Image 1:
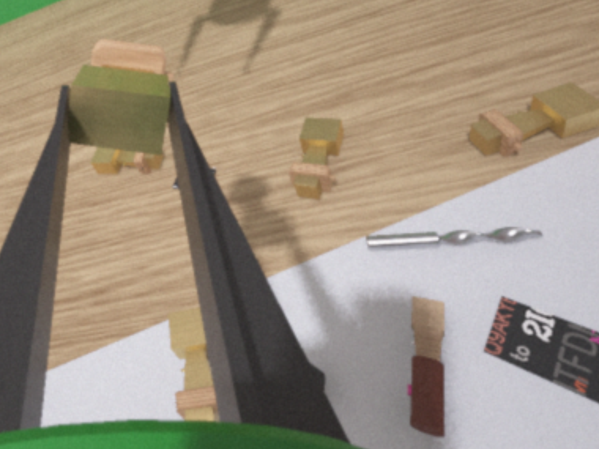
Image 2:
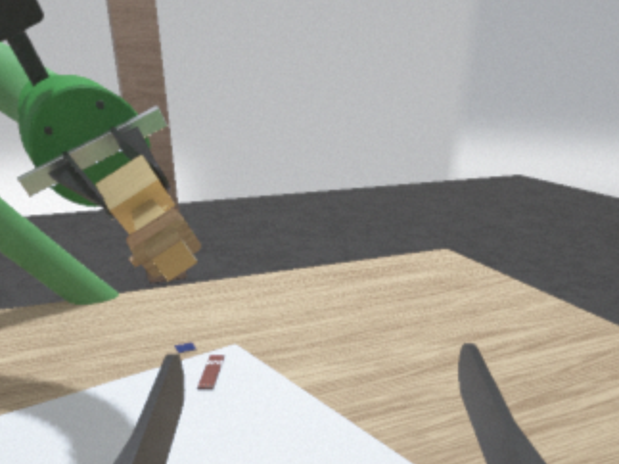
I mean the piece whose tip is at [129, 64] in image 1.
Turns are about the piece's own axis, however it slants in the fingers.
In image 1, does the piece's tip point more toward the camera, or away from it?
away
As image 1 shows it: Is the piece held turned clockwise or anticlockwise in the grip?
clockwise
